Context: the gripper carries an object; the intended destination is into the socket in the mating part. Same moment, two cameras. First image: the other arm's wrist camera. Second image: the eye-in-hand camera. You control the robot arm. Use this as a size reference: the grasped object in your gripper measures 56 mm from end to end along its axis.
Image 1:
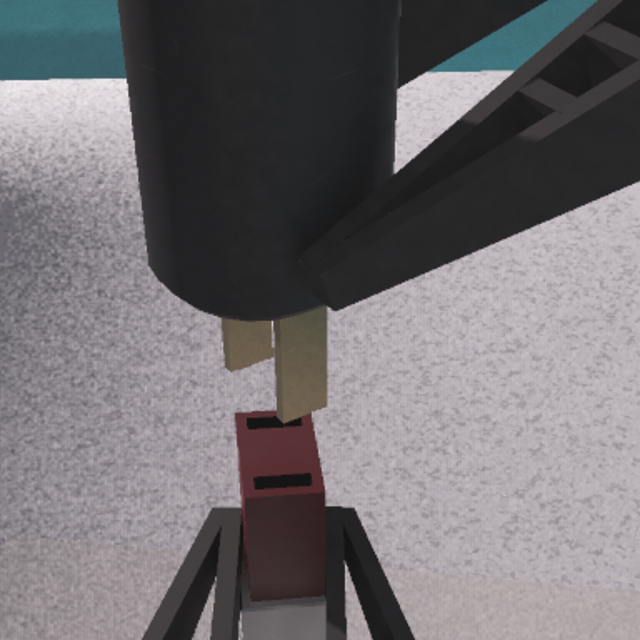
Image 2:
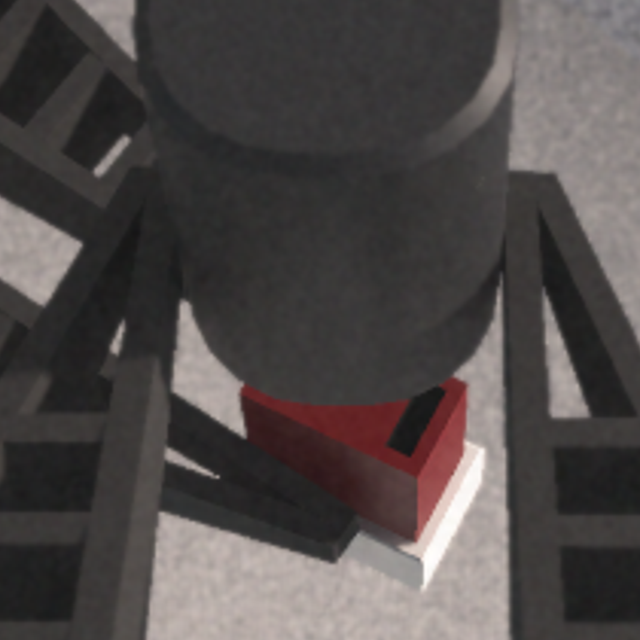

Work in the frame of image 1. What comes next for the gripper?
Twist the object 26 degrees clockwise, as seen from its rear end. Then slide it straight in.
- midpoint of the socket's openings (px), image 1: [278, 450]
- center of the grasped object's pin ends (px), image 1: [275, 388]
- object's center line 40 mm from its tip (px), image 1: [262, 59]
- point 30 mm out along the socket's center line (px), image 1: [270, 238]
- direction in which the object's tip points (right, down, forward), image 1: [-0.03, 0.71, 0.70]
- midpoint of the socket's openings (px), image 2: [353, 388]
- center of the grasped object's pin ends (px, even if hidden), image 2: [352, 344]
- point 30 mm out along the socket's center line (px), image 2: [345, 241]
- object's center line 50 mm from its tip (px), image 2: [330, 37]
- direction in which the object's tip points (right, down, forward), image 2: [-0.04, 0.43, 0.90]
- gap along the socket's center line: 10 mm
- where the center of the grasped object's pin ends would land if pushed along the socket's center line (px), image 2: [354, 387]
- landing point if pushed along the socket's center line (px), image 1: [277, 450]
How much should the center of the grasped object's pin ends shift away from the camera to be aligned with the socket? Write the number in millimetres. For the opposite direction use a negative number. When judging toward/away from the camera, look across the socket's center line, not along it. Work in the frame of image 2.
0
